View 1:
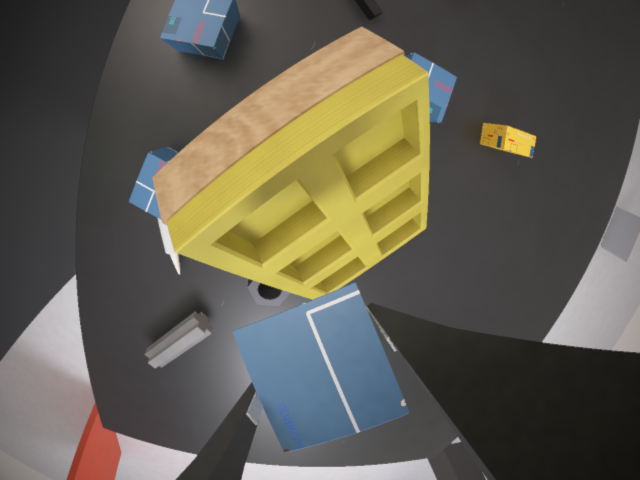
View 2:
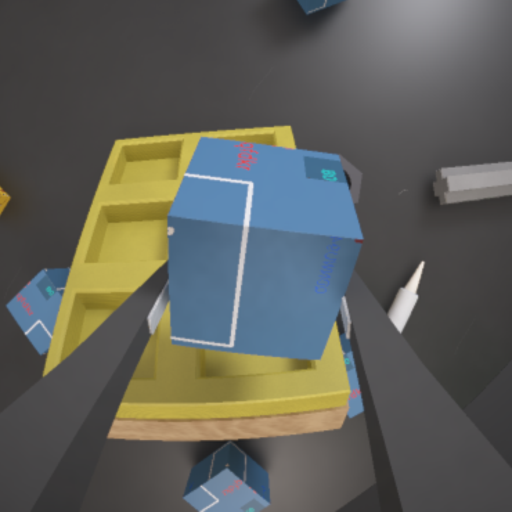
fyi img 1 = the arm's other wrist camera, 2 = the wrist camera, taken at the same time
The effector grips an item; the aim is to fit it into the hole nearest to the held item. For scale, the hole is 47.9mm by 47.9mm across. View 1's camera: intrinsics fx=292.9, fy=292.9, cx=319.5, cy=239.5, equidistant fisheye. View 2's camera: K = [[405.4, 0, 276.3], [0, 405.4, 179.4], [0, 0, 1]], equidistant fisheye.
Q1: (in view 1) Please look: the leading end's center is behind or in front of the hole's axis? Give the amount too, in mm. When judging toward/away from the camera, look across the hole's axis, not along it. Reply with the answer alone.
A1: 17.6 mm in front
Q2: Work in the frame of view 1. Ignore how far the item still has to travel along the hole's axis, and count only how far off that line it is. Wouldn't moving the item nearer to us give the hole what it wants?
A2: No
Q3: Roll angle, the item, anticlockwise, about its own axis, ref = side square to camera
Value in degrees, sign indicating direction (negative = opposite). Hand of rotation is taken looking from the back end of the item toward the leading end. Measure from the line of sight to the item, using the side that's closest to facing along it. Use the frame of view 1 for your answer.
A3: +11
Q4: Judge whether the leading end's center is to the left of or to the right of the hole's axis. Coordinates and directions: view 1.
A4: Left
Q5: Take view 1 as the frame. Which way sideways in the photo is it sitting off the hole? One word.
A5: left
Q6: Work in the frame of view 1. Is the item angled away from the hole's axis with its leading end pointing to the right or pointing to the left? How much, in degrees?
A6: 8° right
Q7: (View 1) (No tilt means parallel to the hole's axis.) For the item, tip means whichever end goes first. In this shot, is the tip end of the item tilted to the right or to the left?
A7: It's tilted to the right.
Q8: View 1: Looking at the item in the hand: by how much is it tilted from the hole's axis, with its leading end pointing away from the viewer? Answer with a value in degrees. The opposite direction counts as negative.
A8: -11
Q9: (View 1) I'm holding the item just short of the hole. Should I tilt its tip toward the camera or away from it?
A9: Away from the camera.
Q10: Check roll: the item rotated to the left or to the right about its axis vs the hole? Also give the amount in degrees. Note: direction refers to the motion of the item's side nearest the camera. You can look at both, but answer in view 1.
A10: 6° right
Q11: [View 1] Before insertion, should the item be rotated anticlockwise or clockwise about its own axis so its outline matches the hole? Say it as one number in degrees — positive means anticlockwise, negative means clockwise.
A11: +6
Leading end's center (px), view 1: [304, 307]
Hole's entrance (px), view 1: [277, 230]
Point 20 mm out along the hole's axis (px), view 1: [294, 261]
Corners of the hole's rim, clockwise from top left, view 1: [214, 244], [297, 182], [328, 220], [263, 266]
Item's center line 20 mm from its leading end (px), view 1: [323, 353]
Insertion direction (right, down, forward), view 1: [-0.49, -0.77, 0.42]
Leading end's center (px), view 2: [250, 301]
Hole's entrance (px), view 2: [252, 325]
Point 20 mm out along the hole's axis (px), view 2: [248, 301]
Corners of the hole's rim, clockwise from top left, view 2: [200, 286], [297, 279], [312, 366], [199, 375]
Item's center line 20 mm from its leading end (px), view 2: [256, 256]
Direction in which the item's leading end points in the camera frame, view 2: [-0.14, 0.87, 0.48]
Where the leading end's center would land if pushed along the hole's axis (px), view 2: [257, 361]
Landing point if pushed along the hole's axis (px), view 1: [257, 219]
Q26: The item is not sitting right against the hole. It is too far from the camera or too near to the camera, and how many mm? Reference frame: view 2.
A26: Too near to the camera, by 18.5 mm.
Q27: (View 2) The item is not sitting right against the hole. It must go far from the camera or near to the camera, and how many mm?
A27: Far from the camera, by 18.5 mm.
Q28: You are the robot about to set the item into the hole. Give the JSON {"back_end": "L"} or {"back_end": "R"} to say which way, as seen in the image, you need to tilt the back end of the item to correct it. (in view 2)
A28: {"back_end": "L"}
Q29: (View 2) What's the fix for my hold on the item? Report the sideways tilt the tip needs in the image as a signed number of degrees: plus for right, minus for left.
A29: 11°
